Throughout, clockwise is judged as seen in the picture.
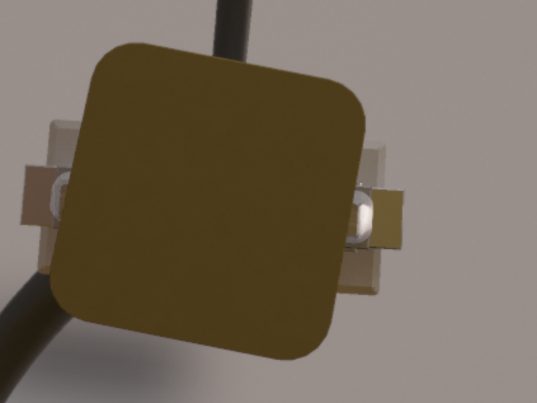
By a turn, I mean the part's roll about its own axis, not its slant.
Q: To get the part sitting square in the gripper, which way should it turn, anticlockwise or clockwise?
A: anticlockwise
